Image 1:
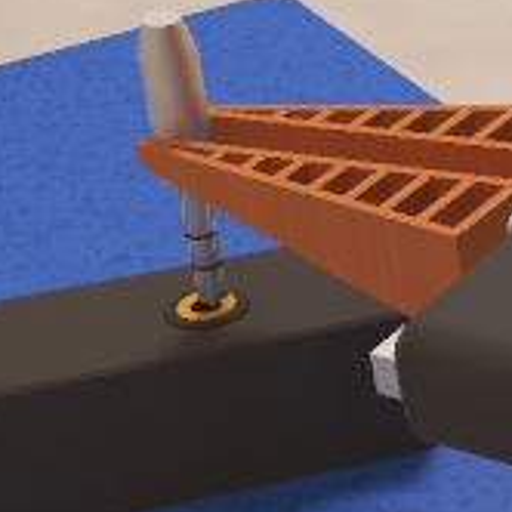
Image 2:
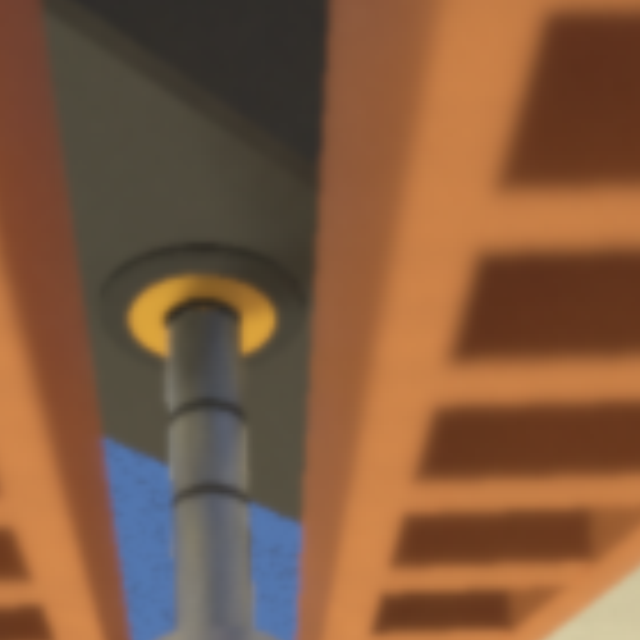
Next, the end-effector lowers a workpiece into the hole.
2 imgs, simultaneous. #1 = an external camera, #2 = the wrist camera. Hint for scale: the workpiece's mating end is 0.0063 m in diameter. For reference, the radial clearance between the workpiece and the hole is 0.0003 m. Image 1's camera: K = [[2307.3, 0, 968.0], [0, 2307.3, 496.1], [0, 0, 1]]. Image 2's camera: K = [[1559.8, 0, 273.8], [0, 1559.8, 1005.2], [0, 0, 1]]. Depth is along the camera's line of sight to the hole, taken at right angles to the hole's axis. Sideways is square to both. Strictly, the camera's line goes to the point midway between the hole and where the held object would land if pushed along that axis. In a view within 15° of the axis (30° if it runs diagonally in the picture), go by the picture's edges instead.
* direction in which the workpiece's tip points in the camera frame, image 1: [-0.04, 0.80, 0.60]
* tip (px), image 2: (203, 324)

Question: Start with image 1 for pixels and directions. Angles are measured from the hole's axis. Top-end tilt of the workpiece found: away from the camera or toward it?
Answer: The top end is tilted 3° toward the camera.

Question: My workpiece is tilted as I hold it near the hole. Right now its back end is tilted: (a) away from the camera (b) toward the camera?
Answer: b

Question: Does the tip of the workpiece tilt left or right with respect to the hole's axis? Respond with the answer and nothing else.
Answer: left
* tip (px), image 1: (213, 299)
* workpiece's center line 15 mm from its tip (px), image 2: (209, 487)
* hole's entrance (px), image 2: (202, 320)
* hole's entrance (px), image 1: (206, 305)
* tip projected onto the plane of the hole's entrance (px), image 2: (203, 301)

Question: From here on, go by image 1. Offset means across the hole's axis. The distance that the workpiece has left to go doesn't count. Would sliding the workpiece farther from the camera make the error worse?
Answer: No

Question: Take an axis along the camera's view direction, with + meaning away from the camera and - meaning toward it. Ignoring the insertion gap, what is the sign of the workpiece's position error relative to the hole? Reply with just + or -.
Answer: -
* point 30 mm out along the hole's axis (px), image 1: (176, 179)
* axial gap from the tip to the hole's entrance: 2.1 mm
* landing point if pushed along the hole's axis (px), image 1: (215, 307)

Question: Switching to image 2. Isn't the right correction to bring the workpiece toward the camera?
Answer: No

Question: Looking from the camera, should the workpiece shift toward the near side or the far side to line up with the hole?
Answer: Far side
